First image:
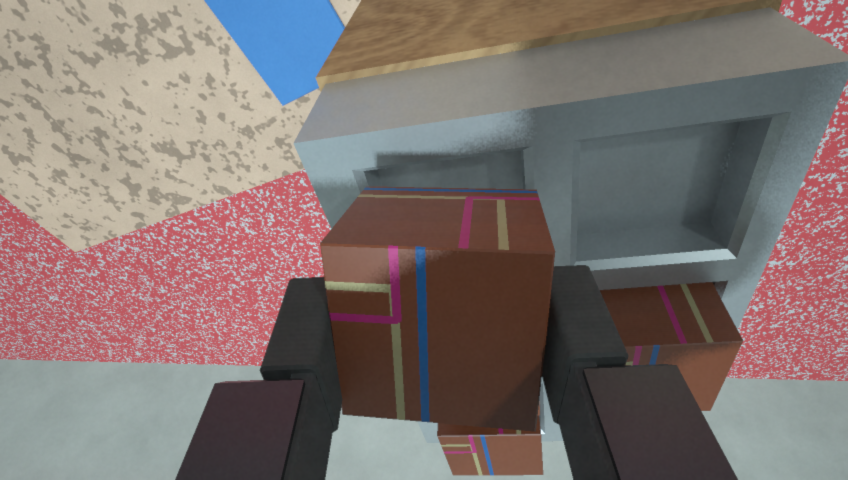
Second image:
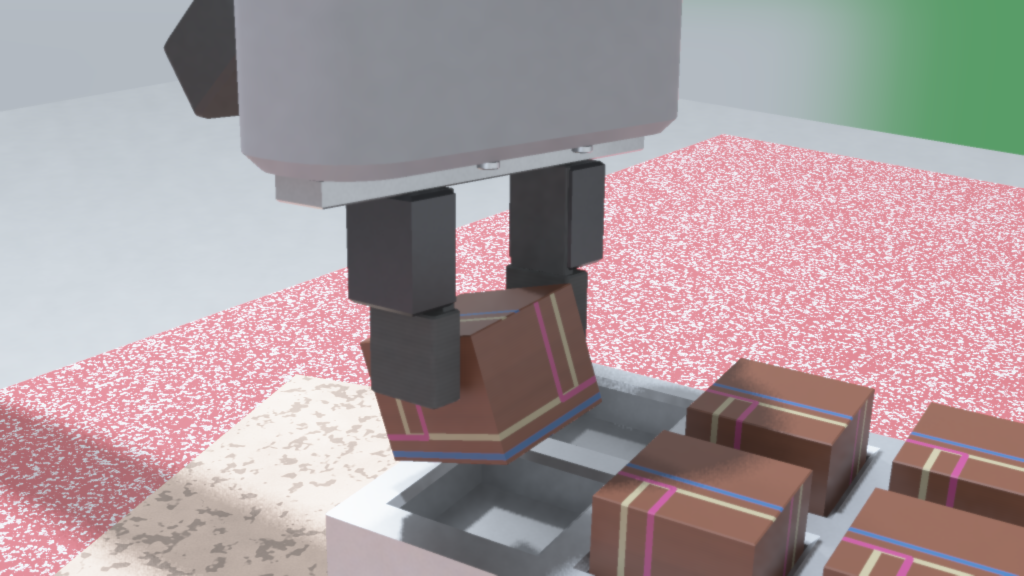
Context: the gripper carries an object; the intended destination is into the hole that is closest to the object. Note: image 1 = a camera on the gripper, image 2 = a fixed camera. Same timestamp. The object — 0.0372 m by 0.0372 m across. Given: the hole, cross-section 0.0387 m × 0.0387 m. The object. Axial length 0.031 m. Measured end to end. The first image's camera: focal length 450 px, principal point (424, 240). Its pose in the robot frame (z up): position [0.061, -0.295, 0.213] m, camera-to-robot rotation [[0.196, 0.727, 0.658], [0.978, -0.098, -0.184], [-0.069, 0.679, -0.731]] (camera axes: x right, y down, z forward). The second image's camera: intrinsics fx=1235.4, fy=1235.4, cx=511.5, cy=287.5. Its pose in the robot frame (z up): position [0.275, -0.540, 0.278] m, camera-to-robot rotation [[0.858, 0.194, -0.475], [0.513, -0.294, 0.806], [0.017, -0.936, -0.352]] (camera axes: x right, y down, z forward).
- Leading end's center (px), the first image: (449, 263)
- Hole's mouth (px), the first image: (452, 226)
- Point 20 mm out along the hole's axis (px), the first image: (451, 283)
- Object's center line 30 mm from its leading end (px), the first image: (435, 341)
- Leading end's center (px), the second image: (499, 432)
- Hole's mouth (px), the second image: (506, 490)
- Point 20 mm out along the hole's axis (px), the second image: (507, 417)
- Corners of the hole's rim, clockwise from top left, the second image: (396, 502), (481, 439), (611, 478), (535, 549)
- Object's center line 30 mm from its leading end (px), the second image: (466, 316)
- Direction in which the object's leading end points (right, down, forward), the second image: [0.26, 0.95, 0.19]
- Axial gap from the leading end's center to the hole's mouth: 15.5 mm
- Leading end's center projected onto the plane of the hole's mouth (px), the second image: (498, 488)
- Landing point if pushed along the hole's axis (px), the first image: (451, 220)
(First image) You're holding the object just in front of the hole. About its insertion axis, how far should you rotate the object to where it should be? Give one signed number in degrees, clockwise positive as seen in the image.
-8°
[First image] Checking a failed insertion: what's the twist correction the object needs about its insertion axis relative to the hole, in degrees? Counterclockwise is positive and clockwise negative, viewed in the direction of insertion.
8°
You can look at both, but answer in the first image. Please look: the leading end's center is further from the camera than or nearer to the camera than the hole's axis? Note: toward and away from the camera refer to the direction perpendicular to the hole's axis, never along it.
Nearer
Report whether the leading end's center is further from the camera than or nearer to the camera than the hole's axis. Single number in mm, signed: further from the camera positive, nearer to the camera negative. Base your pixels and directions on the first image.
-2.2
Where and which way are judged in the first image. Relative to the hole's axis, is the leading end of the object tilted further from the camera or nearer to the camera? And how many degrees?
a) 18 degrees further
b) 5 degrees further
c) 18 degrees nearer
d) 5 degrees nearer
a
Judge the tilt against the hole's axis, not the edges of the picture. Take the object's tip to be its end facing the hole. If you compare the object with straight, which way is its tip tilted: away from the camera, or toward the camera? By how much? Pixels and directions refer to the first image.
Away from the camera, 18 degrees
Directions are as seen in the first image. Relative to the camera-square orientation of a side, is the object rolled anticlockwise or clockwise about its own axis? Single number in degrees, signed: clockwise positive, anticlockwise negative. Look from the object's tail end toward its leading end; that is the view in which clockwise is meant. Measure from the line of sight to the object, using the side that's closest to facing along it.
-9
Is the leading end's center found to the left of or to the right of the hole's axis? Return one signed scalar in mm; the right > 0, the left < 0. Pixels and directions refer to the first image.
-0.5
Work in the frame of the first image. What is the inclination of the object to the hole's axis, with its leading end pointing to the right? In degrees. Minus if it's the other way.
4
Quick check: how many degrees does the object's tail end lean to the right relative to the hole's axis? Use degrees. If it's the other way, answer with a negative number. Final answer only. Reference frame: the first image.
-4
